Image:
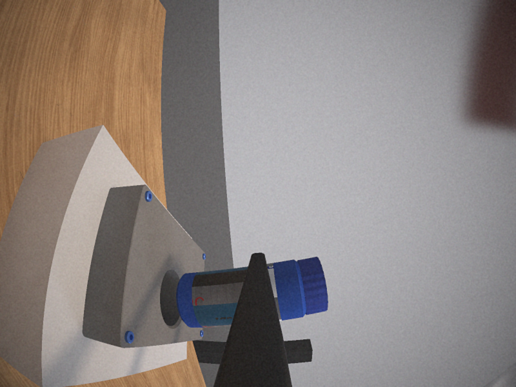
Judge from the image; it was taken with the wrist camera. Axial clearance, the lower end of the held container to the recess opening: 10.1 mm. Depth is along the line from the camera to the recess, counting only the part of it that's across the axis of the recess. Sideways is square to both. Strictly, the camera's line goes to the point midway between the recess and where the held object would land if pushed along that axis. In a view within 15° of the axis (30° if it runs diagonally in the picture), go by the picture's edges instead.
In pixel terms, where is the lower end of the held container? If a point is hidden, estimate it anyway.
(187, 300)
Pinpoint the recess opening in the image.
(174, 298)
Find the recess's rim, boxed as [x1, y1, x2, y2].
[161, 269, 184, 326]
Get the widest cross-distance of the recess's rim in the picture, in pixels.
57 px
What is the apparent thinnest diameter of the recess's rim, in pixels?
23 px
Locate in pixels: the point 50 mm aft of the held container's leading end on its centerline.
(265, 293)
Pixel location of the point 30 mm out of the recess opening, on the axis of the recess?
(218, 299)
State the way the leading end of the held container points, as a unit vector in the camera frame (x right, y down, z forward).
[-0.98, 0.17, 0.05]
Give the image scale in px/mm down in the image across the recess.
1.5
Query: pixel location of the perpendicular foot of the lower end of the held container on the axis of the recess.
(188, 298)
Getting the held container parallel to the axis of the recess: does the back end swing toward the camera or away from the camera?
Away
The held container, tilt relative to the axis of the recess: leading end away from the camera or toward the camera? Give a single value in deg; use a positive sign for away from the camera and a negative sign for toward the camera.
3
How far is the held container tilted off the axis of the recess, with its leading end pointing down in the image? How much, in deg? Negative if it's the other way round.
5
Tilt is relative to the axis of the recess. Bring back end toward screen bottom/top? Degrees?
Toward screen bottom, 5°
